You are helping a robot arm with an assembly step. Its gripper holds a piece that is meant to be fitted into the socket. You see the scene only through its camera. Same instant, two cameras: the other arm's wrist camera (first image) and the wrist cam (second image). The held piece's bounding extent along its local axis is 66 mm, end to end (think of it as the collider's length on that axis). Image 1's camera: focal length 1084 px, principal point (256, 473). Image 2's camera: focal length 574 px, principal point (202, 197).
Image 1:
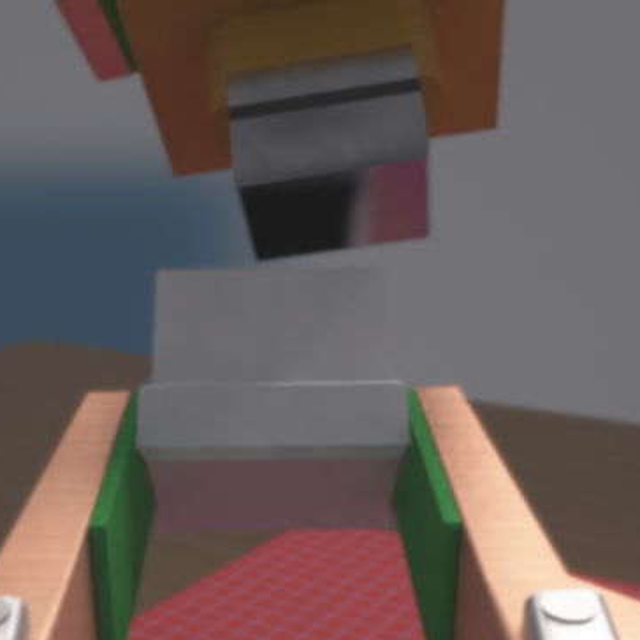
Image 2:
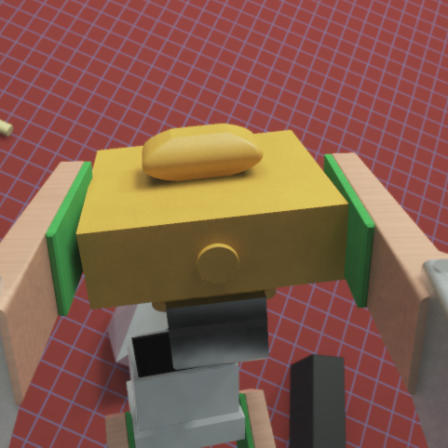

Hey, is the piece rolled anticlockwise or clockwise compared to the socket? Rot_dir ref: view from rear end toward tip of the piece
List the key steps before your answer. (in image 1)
Across its tip, its midline runs from (249, 226) to (427, 200)
Matched to the socket, that would run from (247, 218) to (426, 208)
So it's rolled about 8° clockwise
Answer: Clockwise

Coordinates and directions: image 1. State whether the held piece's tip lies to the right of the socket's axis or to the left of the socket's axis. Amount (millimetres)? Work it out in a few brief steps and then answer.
Tip at (337, 213), socket at (271, 313)
Gap along the axis ≈ 8.7 mm
Pushed straight in, it lands at (339, 263)
Its miss has a component of 69.7 px to the right
Scale that way ≈ 6.98 px/mm
Offset = 69.7 / 6.98 = 10.0 mm
Answer: Right, 10.0 mm

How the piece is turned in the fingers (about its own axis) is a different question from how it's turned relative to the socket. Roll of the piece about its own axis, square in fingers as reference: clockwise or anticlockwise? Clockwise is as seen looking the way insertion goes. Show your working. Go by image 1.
Across its tip, its midline runs from (249, 226) to (427, 200)
Square in the fingers, that would run from (250, 230) to (426, 195)
So it's rolled about 5° anticlockwise
Answer: Anticlockwise

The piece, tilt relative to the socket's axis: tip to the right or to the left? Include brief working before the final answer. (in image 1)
Tip at (337, 213)
30 mm back along its center line: (319, 59)
If it were straight, that would be at (330, 59)
The difference has a component of 10.2 px to the left
At about 6.51 px/mm, that's 10.2 / 6.51 = 1.6 mm
Its rear end leans asin(1.6 / 30) = 3° that way, so its tip points to the right
Answer: Right

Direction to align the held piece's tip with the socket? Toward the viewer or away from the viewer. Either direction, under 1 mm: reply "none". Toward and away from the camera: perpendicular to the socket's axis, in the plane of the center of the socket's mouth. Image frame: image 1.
Away

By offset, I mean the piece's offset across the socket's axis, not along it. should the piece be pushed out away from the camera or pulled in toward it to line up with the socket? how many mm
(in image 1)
pushed out away from the camera, 11.7 mm
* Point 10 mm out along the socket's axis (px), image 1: (270, 258)
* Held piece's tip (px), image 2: (218, 345)
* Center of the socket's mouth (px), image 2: (180, 349)
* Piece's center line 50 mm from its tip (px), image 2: (204, 188)
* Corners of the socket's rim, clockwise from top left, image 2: (133, 338), (215, 324), (230, 360), (139, 376)
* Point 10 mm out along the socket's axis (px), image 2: (178, 322)
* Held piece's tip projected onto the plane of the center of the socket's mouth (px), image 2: (218, 368)
